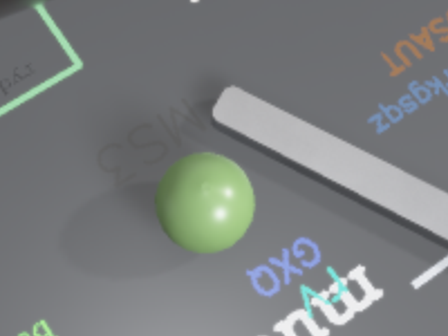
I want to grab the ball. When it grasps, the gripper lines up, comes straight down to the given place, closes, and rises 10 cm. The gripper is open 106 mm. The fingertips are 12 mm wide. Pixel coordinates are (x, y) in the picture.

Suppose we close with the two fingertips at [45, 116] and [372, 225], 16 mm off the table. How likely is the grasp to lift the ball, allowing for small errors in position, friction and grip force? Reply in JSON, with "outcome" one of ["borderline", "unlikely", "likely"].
{"outcome": "borderline"}
